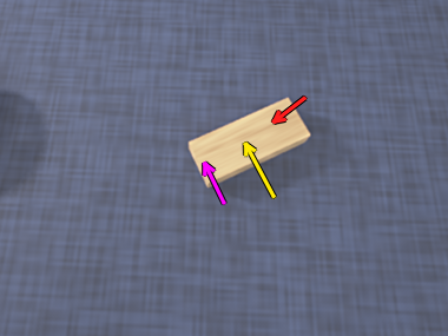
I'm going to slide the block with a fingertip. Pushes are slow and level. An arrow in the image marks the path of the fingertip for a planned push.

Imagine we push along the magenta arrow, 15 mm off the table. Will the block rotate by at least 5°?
Yes.
